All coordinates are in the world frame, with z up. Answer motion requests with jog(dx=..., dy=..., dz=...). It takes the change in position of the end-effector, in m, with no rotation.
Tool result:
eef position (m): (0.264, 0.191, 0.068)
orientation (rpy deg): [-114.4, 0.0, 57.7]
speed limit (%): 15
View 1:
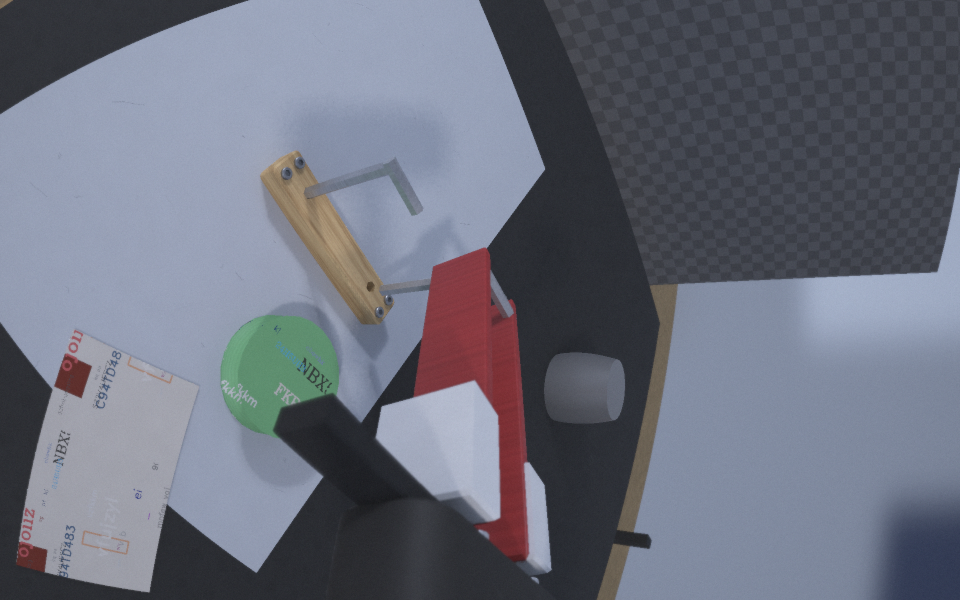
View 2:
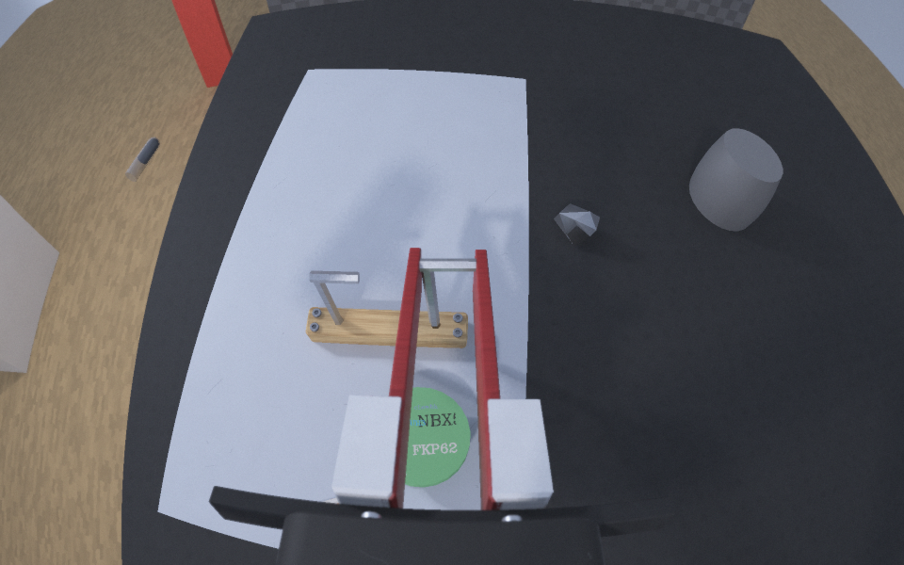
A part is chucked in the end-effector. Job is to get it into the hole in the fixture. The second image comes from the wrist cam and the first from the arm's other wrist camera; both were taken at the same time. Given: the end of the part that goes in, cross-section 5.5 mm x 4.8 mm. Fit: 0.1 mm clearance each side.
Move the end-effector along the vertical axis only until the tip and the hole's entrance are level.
jog(dx=0.000, dy=0.000, dz=-0.011)
